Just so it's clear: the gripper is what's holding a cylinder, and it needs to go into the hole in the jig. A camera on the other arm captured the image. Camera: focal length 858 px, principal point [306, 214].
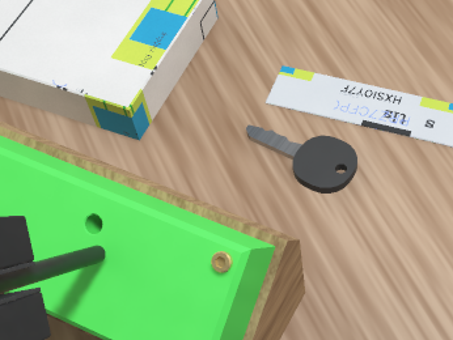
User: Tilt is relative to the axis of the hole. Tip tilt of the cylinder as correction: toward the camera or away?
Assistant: As correction, the tip should be tilted 4° toward the camera.
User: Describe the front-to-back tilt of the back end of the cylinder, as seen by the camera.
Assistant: Leaning toward the camera
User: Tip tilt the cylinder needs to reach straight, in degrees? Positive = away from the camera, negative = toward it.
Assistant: -4°
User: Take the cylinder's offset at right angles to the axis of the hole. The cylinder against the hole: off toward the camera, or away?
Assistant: toward the camera
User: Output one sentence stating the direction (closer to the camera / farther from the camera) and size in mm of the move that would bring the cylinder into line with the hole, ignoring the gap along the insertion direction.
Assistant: Move it 2.1 mm farther from the camera.
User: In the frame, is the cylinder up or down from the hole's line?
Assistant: It's down from the line in the frame.
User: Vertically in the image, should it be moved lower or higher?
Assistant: Higher
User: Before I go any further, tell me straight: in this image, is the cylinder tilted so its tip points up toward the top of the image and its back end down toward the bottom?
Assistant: Yes
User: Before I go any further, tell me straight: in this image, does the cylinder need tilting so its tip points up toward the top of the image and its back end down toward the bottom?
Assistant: No
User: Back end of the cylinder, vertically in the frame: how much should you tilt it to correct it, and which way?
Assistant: 5°, up
